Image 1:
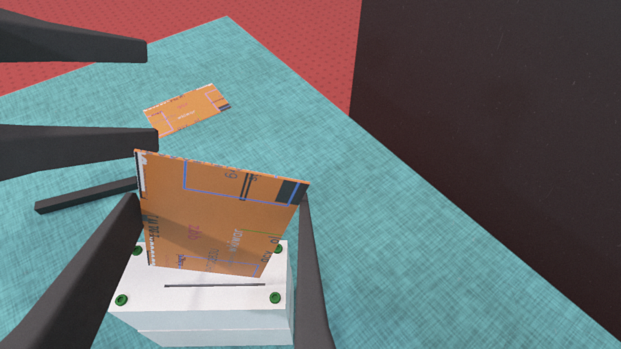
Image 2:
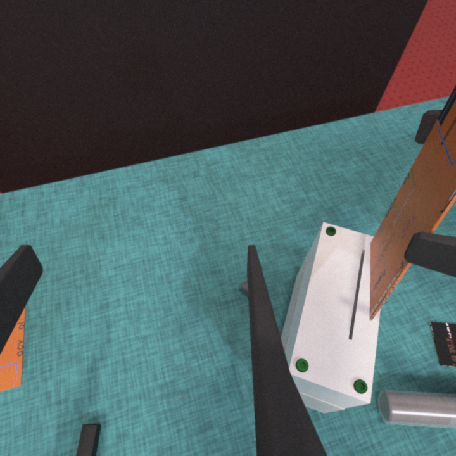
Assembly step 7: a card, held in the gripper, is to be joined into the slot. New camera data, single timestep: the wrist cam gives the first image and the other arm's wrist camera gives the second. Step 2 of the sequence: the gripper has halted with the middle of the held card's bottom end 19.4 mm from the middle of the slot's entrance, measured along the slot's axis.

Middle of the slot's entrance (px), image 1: (214, 285)
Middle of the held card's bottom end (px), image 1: (206, 271)
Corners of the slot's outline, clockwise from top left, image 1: (165, 284), (264, 282), (264, 286), (164, 287)
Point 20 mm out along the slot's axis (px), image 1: (205, 271)
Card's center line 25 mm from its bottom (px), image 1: (210, 250)
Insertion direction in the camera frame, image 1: [0.00, 0.61, 0.80]
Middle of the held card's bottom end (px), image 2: (370, 277)
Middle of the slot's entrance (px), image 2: (357, 291)
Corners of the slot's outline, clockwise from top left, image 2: (362, 250), (364, 250), (352, 338), (348, 337)
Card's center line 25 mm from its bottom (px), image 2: (392, 241)
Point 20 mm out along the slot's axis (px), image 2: (371, 276)
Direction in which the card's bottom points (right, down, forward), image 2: [-0.10, 0.75, 0.66]
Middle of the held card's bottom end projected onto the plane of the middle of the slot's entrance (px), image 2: (357, 291)
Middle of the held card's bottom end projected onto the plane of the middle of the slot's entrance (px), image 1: (214, 285)
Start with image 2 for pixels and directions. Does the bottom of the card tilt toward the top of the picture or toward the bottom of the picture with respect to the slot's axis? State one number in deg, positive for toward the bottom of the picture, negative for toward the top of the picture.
17.0
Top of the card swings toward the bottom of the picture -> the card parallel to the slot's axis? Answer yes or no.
Yes
